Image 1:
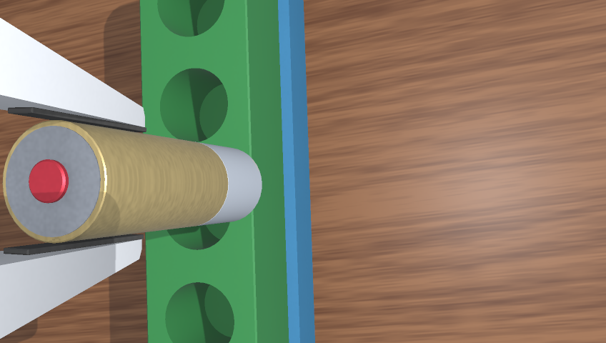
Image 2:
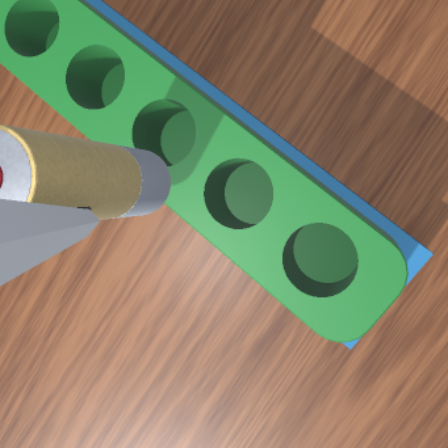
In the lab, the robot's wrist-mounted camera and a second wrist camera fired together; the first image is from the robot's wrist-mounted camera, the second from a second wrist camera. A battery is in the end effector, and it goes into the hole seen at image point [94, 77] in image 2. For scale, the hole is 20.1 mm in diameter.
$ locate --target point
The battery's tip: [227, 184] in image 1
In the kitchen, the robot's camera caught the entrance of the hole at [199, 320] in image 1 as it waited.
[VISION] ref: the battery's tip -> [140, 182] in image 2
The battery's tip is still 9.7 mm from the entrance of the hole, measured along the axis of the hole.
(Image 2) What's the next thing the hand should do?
Move the battery 27 mm toward the top of the picture and 27 mm further from the camera. Then guide it straight in.
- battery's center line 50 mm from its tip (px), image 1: [110, 182]
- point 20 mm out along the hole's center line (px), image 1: [161, 337]
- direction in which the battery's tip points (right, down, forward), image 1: [0.29, 0.03, 0.96]
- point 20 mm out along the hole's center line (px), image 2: [60, 62]
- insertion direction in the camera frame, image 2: [0.29, 0.03, 0.96]
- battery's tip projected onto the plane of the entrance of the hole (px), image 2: [153, 182]
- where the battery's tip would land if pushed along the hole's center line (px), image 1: [242, 185]
